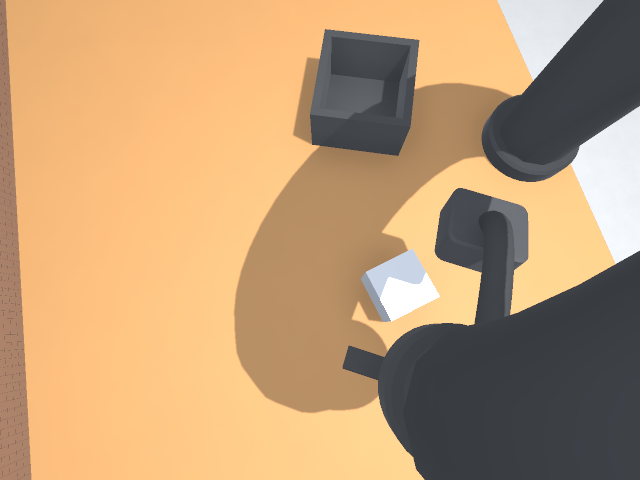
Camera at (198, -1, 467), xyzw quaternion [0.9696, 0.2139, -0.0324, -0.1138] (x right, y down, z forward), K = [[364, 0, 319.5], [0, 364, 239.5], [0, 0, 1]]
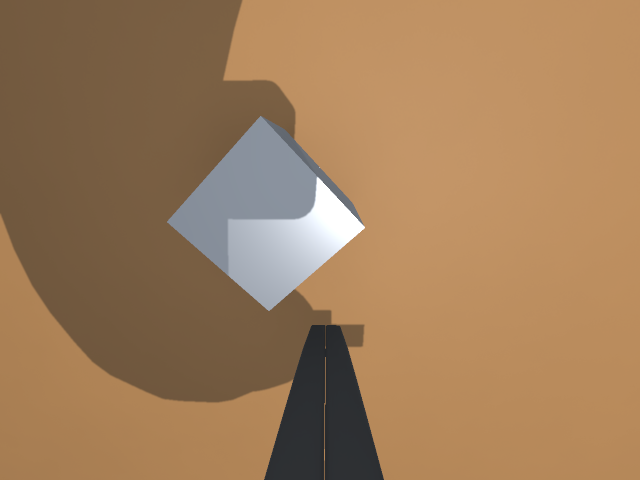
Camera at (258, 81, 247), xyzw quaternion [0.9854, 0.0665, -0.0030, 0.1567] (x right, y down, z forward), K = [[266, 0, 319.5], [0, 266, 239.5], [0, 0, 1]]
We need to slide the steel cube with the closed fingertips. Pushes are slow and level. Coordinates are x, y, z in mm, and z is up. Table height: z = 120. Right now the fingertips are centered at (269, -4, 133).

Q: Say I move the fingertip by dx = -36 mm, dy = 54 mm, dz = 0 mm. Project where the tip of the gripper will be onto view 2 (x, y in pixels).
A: (261, 221)

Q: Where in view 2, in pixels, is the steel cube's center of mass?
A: (277, 210)

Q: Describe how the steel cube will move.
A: It slides, and turns clockwise by about 40° (seen from above).

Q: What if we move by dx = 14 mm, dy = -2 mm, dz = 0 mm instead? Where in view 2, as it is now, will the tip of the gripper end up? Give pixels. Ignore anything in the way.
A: (351, 339)

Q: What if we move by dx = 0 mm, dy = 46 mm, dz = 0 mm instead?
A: (339, 248)

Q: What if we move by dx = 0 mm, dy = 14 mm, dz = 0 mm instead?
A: (329, 309)

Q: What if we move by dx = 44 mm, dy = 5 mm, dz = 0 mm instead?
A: (414, 336)
